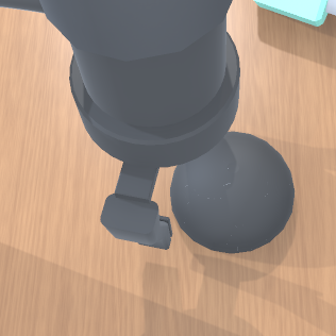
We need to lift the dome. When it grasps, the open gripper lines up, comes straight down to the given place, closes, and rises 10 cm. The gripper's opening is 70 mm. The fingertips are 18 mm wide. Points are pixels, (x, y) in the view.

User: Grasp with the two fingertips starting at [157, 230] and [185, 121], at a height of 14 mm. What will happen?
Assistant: It slips out as the fingers close.
